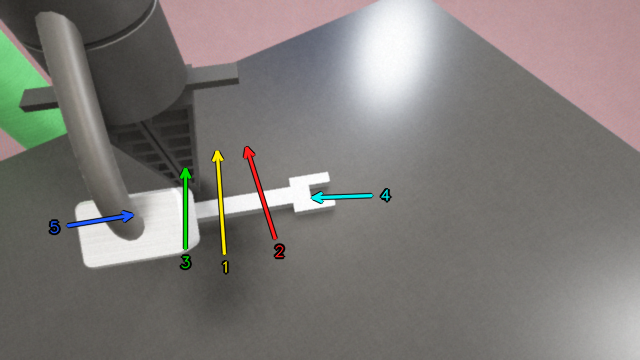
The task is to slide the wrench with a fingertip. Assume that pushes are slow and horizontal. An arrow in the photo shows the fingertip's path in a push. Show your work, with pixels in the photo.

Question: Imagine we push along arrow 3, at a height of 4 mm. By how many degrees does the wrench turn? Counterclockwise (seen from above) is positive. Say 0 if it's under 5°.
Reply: Center of mass: (238, 206)
Path: (185, 248) to (185, 169)
Looking along the push, its line passes 43 mm left of the center of mass.
Pushing on the left turns it clockwise.
Answer: -37
